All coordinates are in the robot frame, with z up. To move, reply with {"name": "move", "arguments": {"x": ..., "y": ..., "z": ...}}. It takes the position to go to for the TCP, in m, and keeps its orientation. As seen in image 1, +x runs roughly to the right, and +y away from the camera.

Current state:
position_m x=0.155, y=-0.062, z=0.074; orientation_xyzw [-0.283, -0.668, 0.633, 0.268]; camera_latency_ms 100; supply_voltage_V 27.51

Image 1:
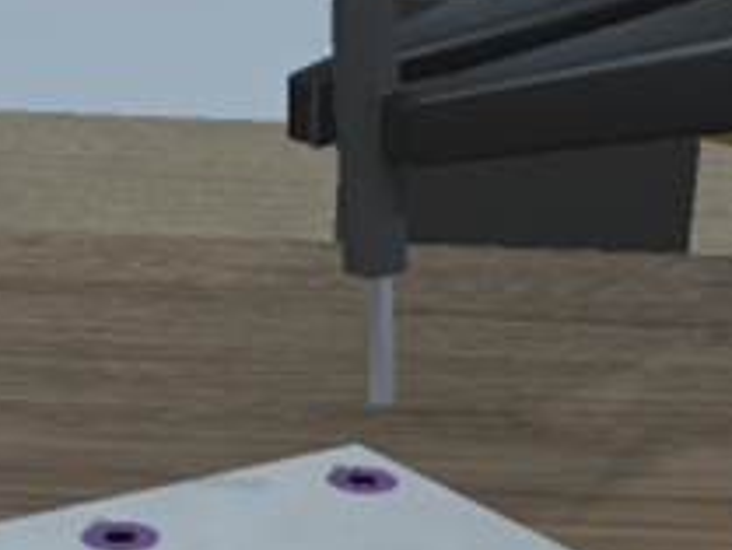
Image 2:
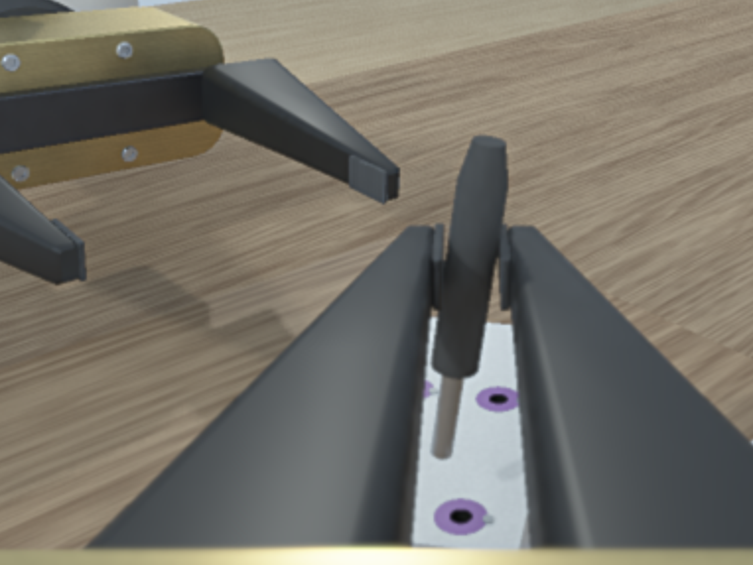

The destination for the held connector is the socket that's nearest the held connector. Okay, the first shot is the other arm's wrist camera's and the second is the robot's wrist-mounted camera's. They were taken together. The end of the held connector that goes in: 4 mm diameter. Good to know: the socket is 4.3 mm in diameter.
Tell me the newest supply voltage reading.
27.51 V

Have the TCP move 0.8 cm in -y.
{"name": "move", "arguments": {"x": 0.155, "y": -0.070, "z": 0.074}}
